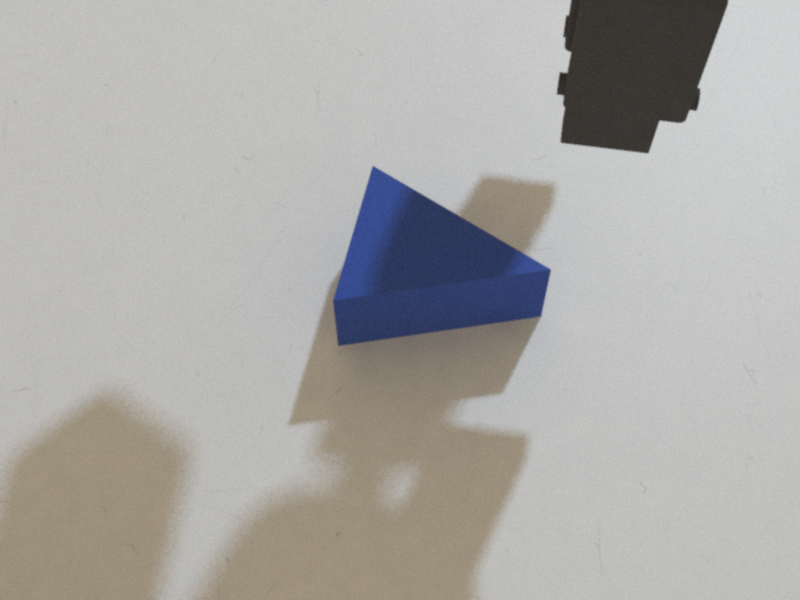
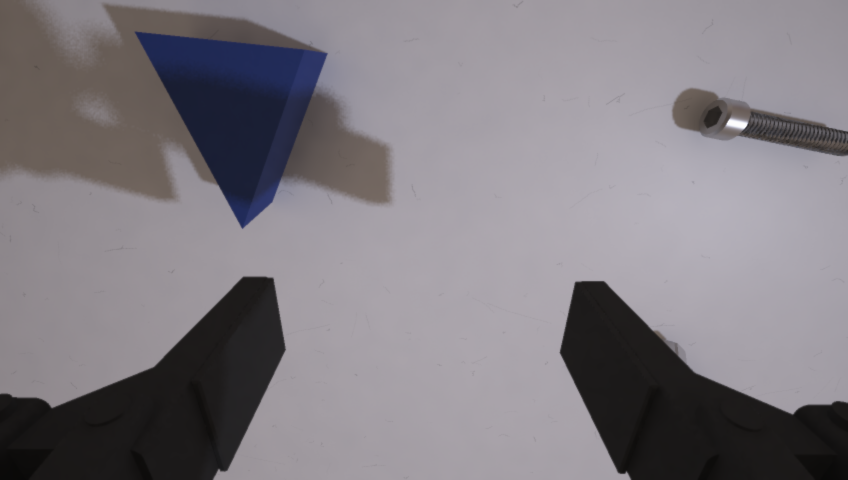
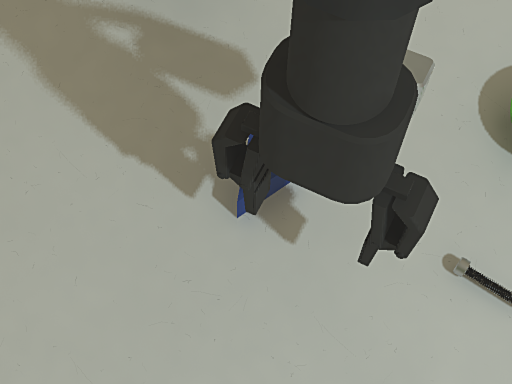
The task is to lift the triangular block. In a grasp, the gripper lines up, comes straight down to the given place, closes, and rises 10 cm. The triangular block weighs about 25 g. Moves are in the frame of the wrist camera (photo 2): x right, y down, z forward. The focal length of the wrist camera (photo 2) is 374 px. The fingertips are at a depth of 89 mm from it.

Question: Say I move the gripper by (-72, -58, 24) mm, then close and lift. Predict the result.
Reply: A finger hits the triangular block on the way in.

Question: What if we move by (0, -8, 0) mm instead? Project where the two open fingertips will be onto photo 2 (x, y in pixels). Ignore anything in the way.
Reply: (280, 283) and (566, 286)

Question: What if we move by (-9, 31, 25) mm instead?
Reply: (282, 400) and (505, 402)
